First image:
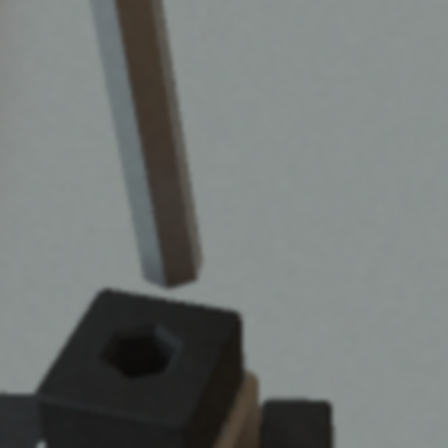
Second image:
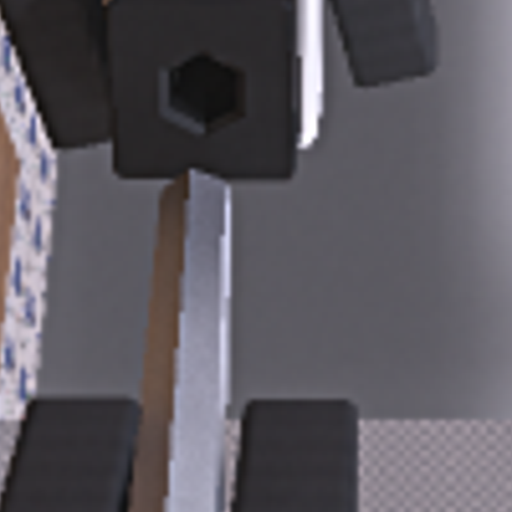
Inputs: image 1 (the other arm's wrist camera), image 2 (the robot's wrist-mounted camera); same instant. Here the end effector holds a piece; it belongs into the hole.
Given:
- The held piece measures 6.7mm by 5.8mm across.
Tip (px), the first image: (174,273)
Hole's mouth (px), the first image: (141,350)
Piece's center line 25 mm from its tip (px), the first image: (137,65)
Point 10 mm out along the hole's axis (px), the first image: (133,274)
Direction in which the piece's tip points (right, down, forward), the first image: [0.07, 0.82, 0.57]
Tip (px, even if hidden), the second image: (196,200)
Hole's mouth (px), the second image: (202,92)
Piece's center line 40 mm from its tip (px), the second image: (180,454)
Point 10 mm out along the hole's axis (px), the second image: (190,140)
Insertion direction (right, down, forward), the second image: [-0.02, -0.38, 0.93]
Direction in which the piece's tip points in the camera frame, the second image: [-0.10, -0.38, 0.92]
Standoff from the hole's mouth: 3 mm
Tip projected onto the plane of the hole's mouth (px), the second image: (199,184)
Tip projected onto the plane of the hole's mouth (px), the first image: (176,295)

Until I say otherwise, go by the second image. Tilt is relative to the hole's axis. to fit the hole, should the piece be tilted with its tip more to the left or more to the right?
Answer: right

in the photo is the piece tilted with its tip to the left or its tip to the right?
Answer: left

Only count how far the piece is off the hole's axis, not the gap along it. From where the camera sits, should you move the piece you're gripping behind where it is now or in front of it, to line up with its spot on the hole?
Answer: In front

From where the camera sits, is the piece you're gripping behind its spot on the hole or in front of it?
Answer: Behind

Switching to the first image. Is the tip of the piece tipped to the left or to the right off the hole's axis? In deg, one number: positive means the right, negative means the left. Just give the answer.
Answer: 4

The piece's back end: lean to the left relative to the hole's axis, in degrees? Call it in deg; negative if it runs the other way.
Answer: 4
